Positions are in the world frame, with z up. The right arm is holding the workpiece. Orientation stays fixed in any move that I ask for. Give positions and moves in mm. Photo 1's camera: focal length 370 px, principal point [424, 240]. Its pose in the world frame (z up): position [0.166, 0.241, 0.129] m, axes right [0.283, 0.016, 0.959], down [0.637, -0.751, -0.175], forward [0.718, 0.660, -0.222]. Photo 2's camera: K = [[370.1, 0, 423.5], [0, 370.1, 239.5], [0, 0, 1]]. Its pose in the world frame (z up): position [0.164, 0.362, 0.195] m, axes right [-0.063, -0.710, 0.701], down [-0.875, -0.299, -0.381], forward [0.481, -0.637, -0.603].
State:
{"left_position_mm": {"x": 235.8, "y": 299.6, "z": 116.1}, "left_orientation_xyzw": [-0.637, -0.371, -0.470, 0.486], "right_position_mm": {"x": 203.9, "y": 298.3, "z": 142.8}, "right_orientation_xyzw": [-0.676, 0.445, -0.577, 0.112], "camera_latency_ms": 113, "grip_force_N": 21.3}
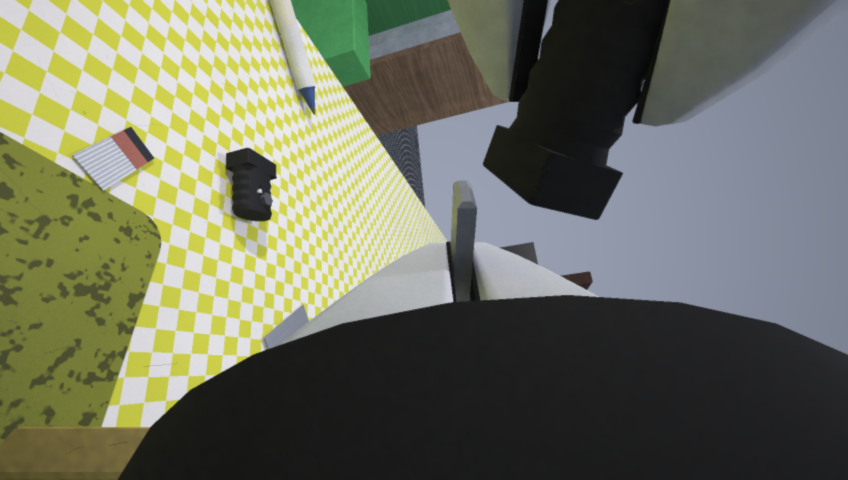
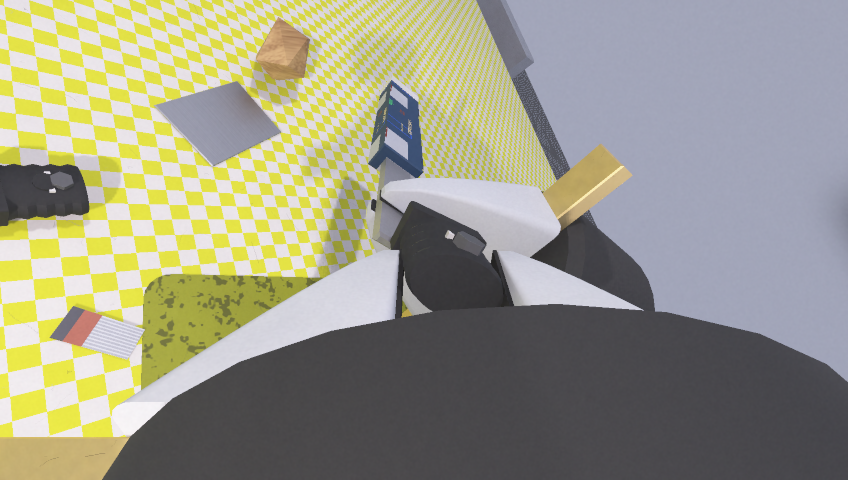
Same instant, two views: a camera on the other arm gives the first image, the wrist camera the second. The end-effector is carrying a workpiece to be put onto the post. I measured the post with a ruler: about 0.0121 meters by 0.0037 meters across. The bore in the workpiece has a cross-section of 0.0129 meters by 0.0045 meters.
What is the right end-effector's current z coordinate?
142.8
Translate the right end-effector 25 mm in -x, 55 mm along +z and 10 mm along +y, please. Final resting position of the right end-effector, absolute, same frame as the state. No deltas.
{"x": 178.9, "y": 308.3, "z": 197.8}
